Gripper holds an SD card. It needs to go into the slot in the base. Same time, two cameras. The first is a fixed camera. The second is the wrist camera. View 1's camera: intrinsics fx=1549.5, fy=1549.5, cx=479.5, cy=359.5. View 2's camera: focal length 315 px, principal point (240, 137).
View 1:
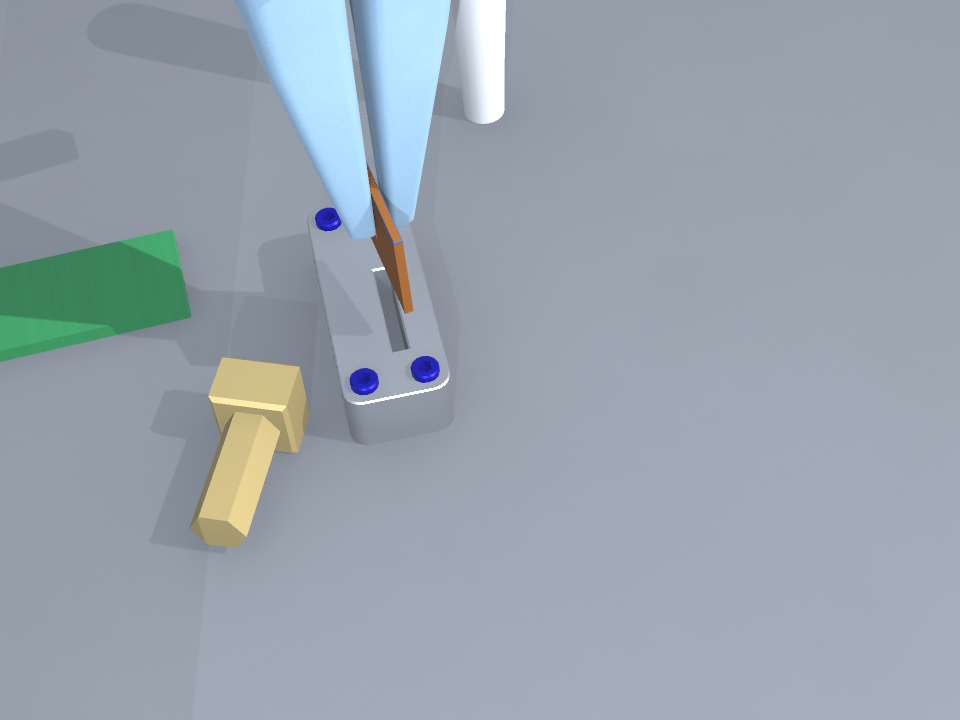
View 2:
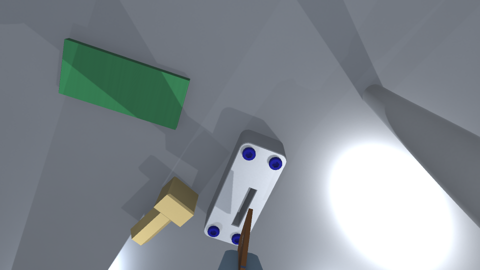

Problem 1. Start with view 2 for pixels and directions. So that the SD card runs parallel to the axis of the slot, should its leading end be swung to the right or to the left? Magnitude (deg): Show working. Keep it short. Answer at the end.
Leading end at (245, 224)
20 mm back along its center line: (240, 259)
If it were straight, that would be at (245, 254)
The difference has a component of 4.6 px to the left
At about 2.23 px/mm, that's 4.6 / 2.23 = 2.1 mm
Its rear end leans asin(2.1 / 20) = 6° that way, so its leading end points to the right
Answer: Left, 6 degrees

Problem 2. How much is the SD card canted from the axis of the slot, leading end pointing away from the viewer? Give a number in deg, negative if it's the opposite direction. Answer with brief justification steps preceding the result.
Leading end at (245, 224)
20 mm back along its center line: (240, 259)
If it were straight, that would be at (245, 254)
The difference has a component of 5.8 px away from the viewer
At about 1.7 px/mm, that's 5.8 / 1.7 = 3.4 mm
Its rear end leans asin(3.4 / 20) = 10° that way, so its leading end points toward the viewer
Answer: -10

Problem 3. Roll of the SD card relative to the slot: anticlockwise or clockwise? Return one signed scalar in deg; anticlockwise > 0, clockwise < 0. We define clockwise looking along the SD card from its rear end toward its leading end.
+10

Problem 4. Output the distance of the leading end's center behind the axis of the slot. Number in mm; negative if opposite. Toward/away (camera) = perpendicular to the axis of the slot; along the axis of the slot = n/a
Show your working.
View 2: leading end at (245, 224), slot at (243, 207)
View 1: leading end at (390, 271), slot at (390, 308)
Let g be the gap along the axis, d the offset away from view 2's camera, and s the offset to the right in view 2
s ≈ 1.2 mm
In view 2 it looks 8.1 mm out along the axis: 0.59 g + 0.8 d = 8.1
In view 1 it looks 8.6 mm out along the axis: 0.64 g - 0.69 d + 0.33 s = 8.6
Solving: g = 13.2 mm, d = 0.4 mm
Answer: +0.4
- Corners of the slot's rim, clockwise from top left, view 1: (373, 270), (388, 267), (408, 347), (392, 350)
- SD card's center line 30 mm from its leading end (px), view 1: (378, 202)
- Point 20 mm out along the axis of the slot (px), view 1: (382, 252)
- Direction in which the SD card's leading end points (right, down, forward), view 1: [0.03, 0.44, 0.90]
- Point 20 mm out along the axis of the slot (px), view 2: (243, 233)
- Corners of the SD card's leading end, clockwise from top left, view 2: (248, 207), (253, 208), (243, 239), (239, 238)
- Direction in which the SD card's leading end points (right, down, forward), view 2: [0.12, -0.55, 0.83]
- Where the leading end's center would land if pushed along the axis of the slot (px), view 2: (246, 208)
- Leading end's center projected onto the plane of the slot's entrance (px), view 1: (395, 307)

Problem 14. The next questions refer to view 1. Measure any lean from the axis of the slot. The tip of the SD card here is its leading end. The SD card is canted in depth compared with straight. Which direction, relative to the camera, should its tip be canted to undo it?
Toward the camera

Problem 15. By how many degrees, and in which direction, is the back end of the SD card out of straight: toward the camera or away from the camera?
12°, toward the camera

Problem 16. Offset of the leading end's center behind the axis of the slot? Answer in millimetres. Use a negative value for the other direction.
+0.2

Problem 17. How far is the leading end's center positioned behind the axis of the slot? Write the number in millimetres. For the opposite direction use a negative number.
+0.2
